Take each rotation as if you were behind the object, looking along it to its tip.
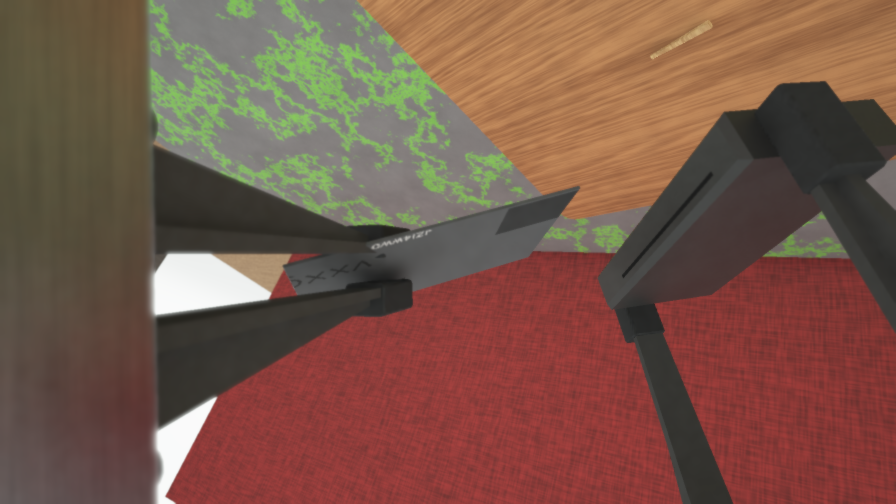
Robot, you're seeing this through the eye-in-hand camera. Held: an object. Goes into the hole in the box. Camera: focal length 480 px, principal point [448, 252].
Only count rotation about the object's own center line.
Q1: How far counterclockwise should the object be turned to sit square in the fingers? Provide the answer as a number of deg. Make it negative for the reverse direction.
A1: -22
